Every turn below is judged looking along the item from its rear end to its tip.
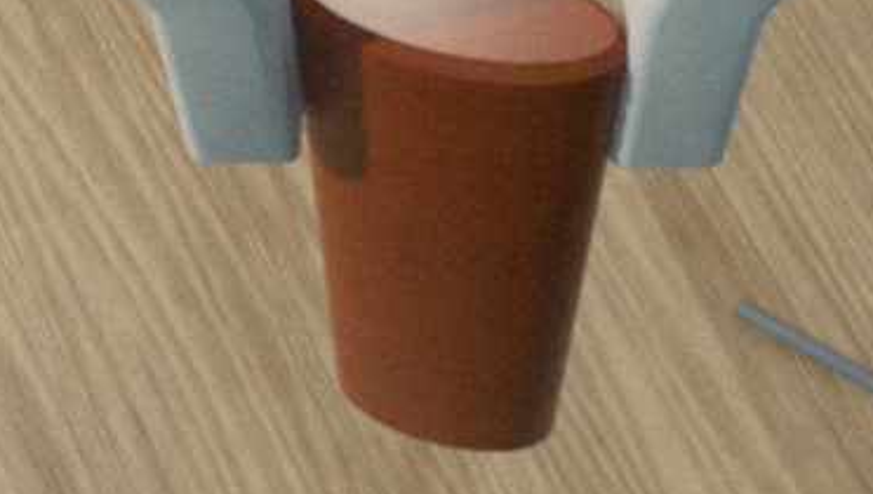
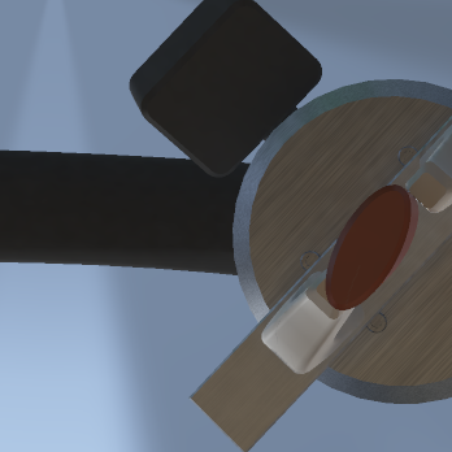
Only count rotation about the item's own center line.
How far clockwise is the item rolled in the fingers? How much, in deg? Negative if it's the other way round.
14
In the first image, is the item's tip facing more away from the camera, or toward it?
away
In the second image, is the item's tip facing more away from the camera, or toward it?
toward
